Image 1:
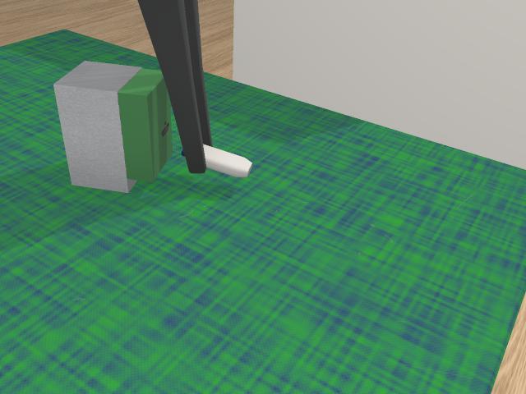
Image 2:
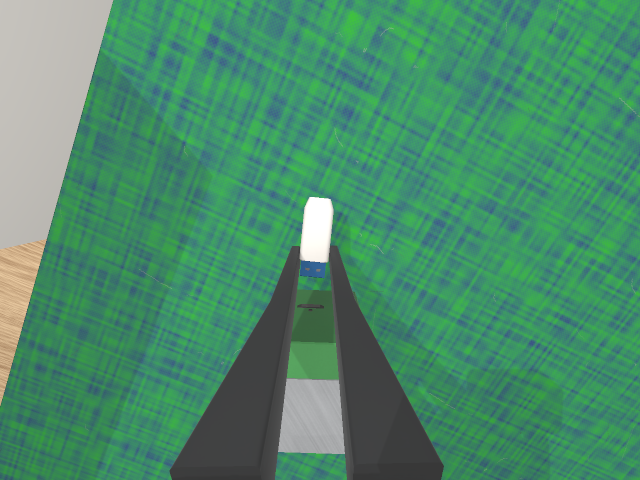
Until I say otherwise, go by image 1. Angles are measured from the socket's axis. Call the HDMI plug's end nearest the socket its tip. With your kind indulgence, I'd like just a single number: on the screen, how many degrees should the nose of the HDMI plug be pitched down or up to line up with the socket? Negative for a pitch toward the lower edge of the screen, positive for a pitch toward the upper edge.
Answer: -10°
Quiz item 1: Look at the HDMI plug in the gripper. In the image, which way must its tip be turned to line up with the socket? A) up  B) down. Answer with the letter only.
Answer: B
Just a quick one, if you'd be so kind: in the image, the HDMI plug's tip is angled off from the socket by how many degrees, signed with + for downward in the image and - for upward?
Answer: -10°
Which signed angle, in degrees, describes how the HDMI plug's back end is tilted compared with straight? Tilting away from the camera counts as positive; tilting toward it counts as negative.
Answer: +2°
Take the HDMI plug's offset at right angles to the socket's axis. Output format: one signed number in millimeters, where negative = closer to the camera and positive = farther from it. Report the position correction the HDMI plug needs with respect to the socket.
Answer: -5.9
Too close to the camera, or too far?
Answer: Too far.
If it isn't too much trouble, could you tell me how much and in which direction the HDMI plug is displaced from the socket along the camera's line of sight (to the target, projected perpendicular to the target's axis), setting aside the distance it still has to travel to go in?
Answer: 5.9 mm away from the camera
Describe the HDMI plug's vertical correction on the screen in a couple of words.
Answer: Move it up
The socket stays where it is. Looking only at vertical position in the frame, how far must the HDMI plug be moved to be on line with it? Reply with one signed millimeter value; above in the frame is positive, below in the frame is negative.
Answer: +10.4 mm
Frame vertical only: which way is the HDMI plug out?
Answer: Toward the bottom
